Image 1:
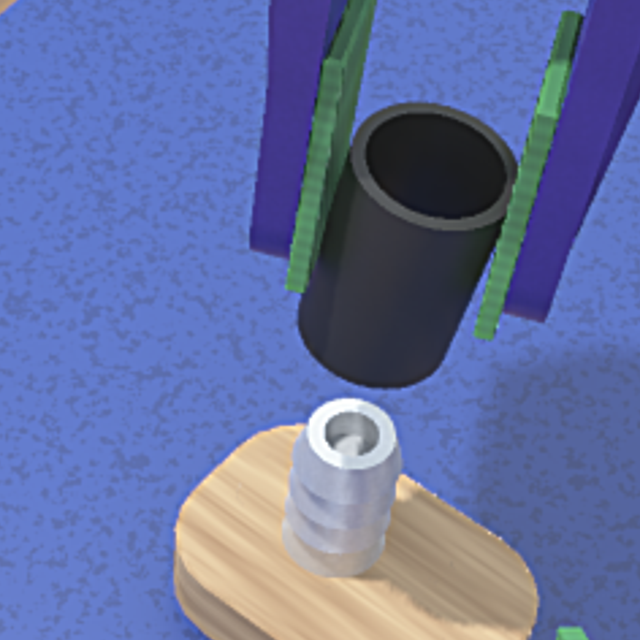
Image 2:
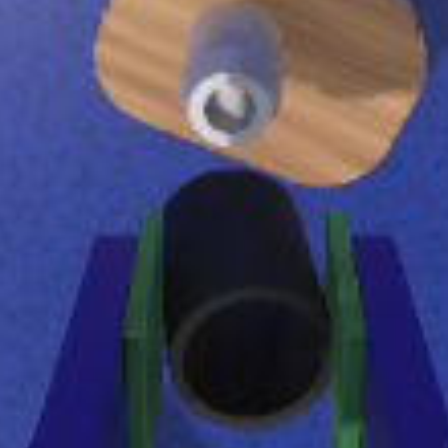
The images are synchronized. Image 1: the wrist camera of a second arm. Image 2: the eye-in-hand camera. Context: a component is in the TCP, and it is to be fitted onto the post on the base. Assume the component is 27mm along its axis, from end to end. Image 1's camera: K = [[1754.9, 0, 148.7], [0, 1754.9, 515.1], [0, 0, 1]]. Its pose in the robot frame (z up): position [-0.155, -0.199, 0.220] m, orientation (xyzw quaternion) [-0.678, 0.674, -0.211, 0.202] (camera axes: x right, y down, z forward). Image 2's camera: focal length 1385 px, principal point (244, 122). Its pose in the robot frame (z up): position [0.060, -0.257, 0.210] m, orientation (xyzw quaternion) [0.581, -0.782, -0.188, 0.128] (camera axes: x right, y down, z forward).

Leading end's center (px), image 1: (372, 328)
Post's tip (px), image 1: (351, 433)
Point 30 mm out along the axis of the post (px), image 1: (379, 278)
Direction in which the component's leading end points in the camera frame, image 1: [-0.14, 0.54, 0.83]
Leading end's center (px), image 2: (228, 232)
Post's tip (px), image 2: (230, 110)
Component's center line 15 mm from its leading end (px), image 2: (241, 297)
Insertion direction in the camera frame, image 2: [0.02, -0.44, 0.90]
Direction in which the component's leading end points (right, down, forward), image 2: [-0.11, -0.42, 0.90]
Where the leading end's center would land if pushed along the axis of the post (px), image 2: (234, 137)
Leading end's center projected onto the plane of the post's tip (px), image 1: (348, 459)
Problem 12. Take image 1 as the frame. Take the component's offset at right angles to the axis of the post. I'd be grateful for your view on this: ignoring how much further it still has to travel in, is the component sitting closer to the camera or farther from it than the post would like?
closer
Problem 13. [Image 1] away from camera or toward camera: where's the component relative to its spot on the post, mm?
toward camera, 4.2 mm
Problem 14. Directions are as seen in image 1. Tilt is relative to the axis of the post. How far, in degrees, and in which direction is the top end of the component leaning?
7° to the right
